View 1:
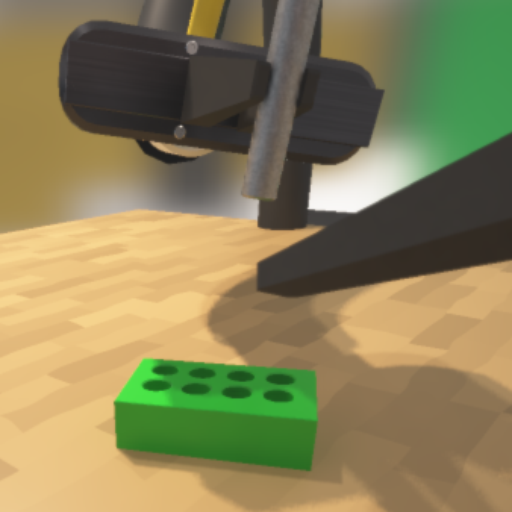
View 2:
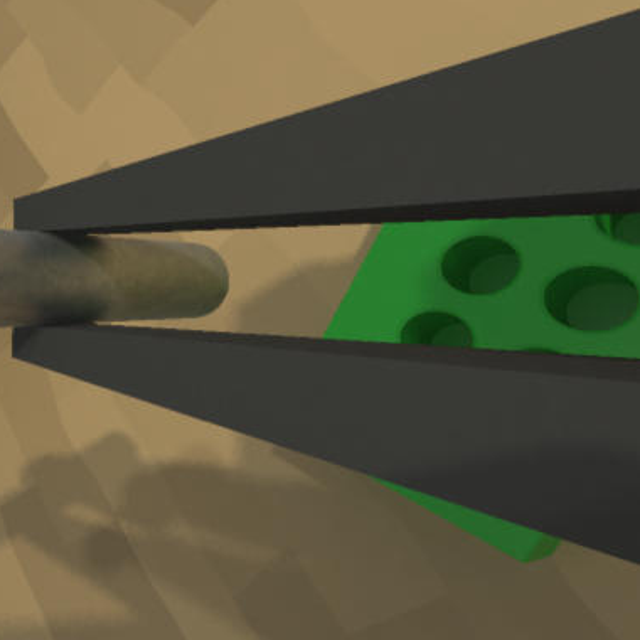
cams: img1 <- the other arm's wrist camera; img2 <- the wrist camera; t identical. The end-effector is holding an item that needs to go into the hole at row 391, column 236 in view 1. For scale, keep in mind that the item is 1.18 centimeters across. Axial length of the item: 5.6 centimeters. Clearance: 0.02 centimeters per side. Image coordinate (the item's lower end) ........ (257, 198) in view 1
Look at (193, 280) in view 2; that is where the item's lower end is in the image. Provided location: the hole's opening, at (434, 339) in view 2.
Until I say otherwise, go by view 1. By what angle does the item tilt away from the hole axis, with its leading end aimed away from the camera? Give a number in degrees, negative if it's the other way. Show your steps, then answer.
If it were straight, the item would be seen about 83° from end-on
It's seen about 86° from end-on
Its back end leans 86 - 83 = 3° away from the camera, so its leading end points towards the camera
So: -3
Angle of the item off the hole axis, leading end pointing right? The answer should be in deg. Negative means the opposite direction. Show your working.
Leading end at (257, 198)
50 mm back along its center line: (295, 18)
If it were straight, that would be at (270, 16)
The difference has a component of 25.9 px right
At about 3.52 px/mm, that's 25.9 / 3.52 = 7.4 mm
Its back end leans asin(7.4 / 50) = 9° that way, so its leading end points left
So: -9
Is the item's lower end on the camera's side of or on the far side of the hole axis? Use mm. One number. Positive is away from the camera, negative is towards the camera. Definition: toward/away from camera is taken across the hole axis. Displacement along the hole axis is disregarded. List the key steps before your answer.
View 1: leading end at (257, 198), hole at (236, 391)
View 2: leading end at (193, 280), hole at (434, 339)
Let g be the gap along the axis, d the offset away from view 1's camera, and s the offset to the right in view 1
s ≈ 3.2 mm
In view 1 it looks 64.7 mm out along the axis: 0.9 g + 0.43 d = 64.7
In view 2 it looks 29.8 mm out along the axis: 0.27 g - 0.96 d - 0.03 s = 29.8
Solving: g = 76.5 mm, d = -9.6 mm
So: -9.6
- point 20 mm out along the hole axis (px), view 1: (239, 346)
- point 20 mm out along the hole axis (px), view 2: (400, 327)
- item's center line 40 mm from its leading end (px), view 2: (22, 278)
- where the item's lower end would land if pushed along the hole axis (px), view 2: (375, 336)
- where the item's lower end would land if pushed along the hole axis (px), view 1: (243, 402)
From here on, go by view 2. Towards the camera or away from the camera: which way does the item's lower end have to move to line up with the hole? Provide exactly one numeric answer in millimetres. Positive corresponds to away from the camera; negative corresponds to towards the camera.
-9.8
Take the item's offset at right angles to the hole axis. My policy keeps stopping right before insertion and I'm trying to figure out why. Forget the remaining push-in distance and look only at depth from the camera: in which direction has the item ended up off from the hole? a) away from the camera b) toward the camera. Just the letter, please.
a
